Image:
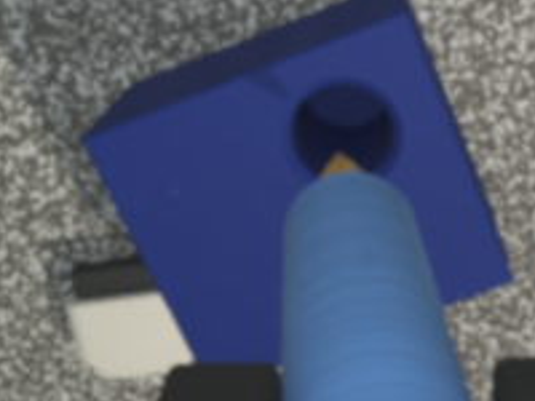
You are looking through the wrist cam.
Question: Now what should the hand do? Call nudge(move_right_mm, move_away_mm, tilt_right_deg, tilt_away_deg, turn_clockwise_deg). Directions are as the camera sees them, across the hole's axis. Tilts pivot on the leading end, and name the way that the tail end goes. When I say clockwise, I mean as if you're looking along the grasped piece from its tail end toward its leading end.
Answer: nudge(0.0, 0.0, -4, 2, 0)
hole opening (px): (341, 136)
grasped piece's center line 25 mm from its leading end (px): (346, 207)
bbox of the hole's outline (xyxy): [289, 86, 393, 185]
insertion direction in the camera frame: [-0.01, -0.30, 0.96]
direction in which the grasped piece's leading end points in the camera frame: [-0.09, -0.27, 0.96]
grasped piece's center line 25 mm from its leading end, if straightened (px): (333, 211)
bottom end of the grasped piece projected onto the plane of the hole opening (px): (341, 136)
